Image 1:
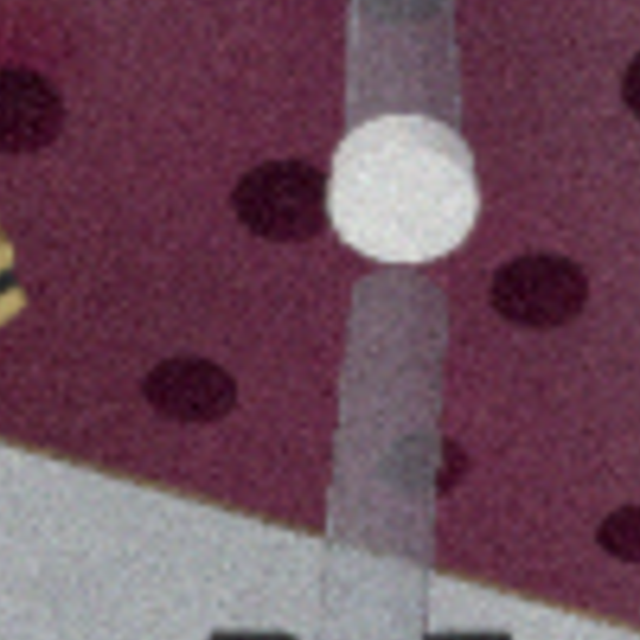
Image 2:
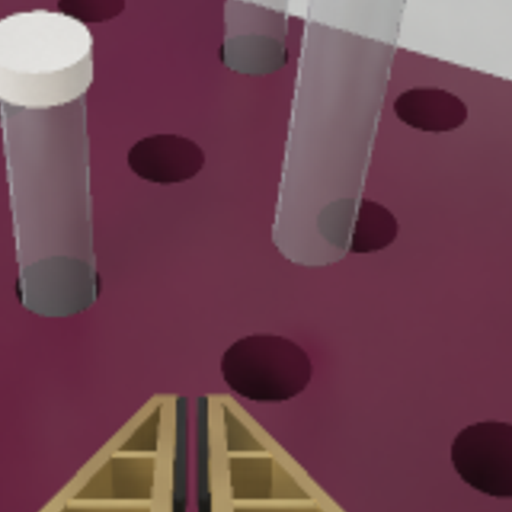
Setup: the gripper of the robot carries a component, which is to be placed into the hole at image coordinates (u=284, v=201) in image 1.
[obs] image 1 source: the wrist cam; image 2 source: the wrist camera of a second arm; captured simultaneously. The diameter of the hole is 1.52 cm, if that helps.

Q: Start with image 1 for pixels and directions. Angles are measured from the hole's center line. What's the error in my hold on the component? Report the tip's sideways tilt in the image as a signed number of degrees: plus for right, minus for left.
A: 3.1°
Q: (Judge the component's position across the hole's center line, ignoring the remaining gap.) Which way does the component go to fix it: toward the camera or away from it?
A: Toward the camera, 5.4 mm.
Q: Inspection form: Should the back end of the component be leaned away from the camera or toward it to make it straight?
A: The back end should be leaned 2.2° toward the camera.
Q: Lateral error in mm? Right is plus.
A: 16.4 mm
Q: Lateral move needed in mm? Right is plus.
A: -16.4 mm
